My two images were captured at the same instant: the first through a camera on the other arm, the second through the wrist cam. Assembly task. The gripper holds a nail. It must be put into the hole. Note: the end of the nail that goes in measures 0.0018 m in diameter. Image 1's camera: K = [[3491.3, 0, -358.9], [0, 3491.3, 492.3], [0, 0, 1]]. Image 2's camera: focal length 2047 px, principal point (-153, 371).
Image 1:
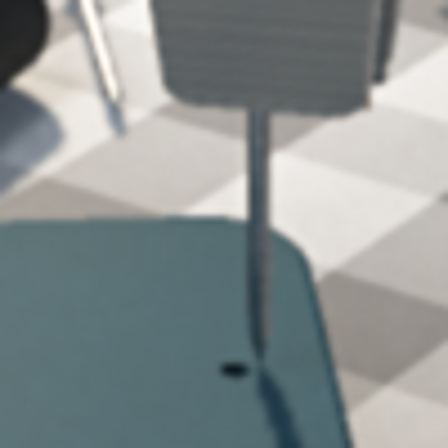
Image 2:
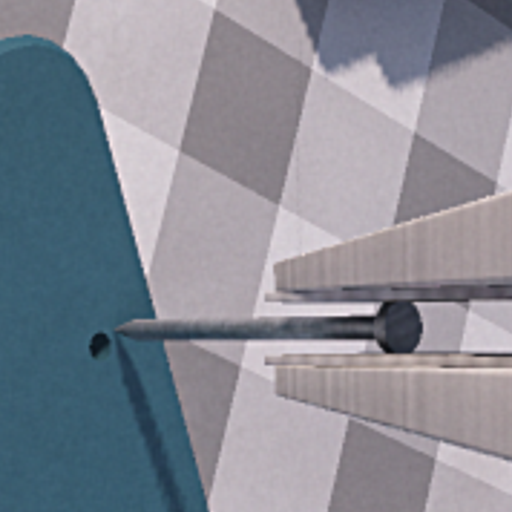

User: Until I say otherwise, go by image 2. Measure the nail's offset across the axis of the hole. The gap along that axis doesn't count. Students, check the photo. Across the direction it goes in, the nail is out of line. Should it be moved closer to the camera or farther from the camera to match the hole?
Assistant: Closer
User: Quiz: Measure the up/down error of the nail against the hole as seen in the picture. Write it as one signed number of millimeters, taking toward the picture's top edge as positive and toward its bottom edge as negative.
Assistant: +1 mm
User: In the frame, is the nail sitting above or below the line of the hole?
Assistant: Above
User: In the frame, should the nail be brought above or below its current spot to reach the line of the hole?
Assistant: Below
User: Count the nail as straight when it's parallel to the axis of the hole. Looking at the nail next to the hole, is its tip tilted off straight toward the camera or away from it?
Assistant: Its tip is tilted off away from the camera.
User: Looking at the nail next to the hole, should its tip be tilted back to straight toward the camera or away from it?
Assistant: Its tip should be tilted back toward the camera.
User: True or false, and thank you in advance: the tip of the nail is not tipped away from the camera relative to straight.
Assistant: False
